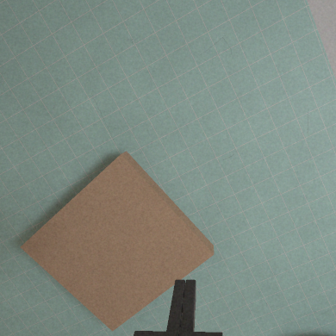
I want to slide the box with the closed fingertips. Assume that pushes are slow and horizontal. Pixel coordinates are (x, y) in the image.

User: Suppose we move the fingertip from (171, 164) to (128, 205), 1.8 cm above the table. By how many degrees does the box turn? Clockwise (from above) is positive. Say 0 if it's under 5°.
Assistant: -8
